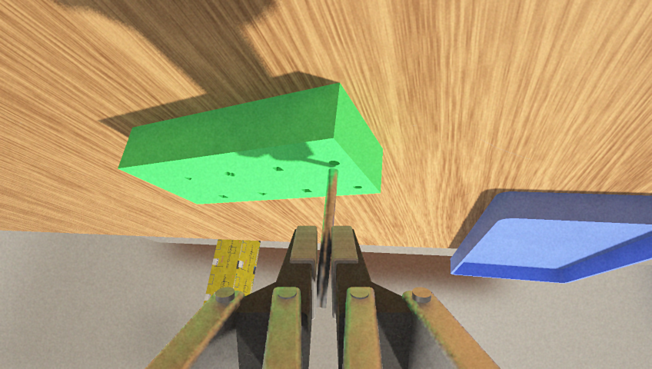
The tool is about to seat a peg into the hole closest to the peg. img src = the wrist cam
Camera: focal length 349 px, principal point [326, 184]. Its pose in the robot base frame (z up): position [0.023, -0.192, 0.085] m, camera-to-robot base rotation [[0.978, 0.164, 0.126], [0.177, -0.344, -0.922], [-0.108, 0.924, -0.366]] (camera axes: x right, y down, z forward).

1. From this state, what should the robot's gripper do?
Move the peg 0.003 m nearer to the camera. Then slide it straight in.

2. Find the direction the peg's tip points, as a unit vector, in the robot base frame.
[-0.01, -0.02, -1.00]

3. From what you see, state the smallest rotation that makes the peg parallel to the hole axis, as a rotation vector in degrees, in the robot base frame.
[1, 0, 0]
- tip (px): [333, 170]
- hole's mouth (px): [334, 163]
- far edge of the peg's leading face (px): [333, 172]
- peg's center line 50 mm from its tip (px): [321, 295]
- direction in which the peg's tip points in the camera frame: [0.10, -0.92, 0.38]
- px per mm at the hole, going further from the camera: 1.0
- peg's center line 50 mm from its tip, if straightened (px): [319, 295]
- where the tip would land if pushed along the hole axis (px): [333, 166]
